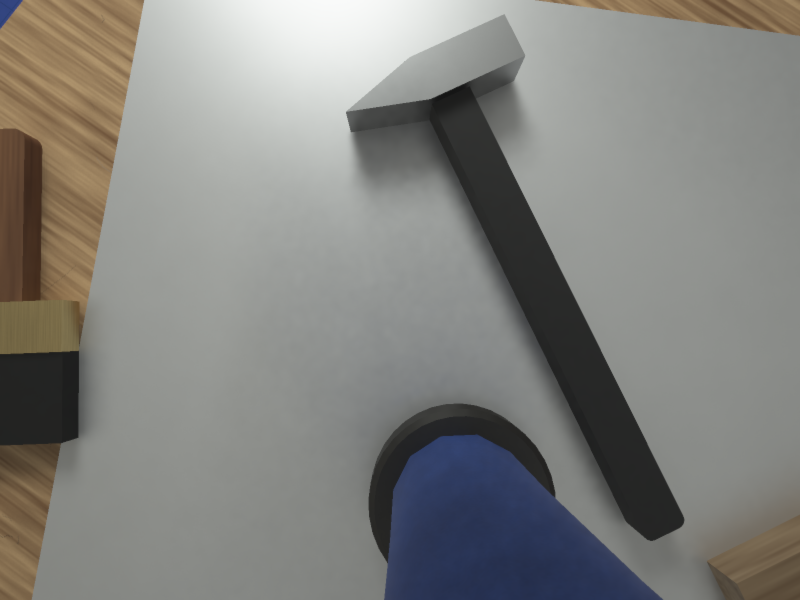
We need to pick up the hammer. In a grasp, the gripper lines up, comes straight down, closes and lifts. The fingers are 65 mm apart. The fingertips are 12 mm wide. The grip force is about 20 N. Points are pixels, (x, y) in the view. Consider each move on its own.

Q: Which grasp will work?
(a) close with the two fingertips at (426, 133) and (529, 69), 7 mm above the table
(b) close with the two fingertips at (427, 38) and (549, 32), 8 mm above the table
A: (a)

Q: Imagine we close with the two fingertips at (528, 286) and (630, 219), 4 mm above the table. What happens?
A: A finger hits the hammer on the way in.

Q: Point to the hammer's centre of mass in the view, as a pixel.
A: (460, 111)

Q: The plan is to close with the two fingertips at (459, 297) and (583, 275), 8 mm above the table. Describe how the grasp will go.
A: It swings in the fingers, since they grip too far from its center of mass.

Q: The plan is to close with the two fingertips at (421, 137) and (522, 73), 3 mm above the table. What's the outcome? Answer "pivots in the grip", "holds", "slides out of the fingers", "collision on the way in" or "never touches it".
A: holds

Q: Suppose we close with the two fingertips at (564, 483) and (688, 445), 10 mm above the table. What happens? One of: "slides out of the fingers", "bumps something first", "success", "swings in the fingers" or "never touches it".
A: swings in the fingers

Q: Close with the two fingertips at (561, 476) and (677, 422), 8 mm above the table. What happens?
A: It swings in the fingers, since they grip too far from its center of mass.

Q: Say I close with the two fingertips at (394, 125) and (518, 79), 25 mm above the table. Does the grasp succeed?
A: No.
